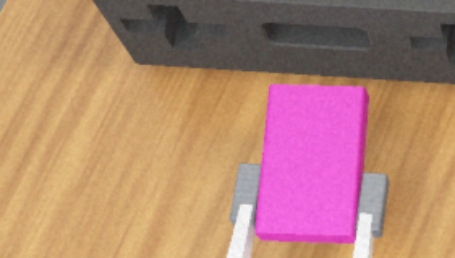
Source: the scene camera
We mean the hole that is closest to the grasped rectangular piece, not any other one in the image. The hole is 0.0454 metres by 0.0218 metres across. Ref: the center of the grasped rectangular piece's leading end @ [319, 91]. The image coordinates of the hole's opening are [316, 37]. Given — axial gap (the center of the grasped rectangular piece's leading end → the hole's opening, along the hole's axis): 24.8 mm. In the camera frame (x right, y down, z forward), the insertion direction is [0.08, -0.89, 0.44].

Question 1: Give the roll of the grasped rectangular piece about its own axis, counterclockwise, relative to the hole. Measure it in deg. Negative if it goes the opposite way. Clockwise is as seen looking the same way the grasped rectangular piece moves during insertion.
-1
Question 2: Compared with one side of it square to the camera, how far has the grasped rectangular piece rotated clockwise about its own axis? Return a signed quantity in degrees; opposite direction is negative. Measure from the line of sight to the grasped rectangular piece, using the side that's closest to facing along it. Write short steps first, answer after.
Across its tip, its midline runs from [272, 90] to [367, 92]
Square to the camera, that would run from [271, 87] to [367, 94]
So it's rolled about 10° counterclockwise
Final answer: -10
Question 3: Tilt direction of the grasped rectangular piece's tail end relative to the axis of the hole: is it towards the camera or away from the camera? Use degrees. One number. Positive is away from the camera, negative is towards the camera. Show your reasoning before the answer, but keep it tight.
If it were straight, the grasped rectangular piece would be seen about 69° from end-on
It's seen about 74° from end-on
Its tail end leans 74 - 69 = 5° away from the camera, so its tip points towards the camera
Final answer: 5
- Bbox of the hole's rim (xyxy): [259, 23, 372, 50]
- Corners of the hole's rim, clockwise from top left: [259, 23], [365, 29], [372, 50], [270, 44]
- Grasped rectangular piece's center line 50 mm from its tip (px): [309, 208]
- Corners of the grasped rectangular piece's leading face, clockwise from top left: [268, 84], [364, 86], [370, 98], [275, 95]
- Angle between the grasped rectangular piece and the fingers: 7°
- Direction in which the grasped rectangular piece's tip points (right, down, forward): [0.03, -0.94, 0.35]
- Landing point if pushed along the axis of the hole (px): [328, 38]
